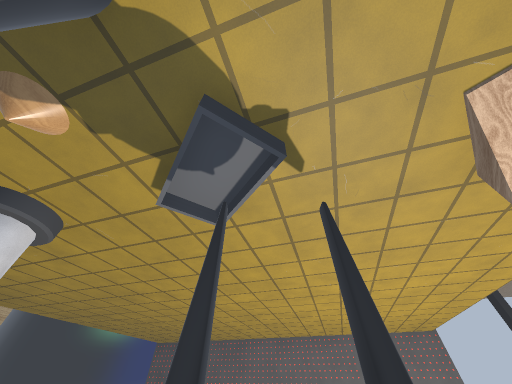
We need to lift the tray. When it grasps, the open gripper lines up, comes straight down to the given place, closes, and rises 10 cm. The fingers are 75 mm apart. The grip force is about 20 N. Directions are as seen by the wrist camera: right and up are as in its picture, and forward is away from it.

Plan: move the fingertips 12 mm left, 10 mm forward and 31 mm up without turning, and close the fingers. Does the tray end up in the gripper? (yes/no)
yes

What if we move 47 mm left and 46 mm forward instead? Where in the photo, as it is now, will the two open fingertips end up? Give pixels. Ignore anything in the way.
(188, 202) and (261, 202)

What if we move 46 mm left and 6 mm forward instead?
(173, 204) and (263, 205)
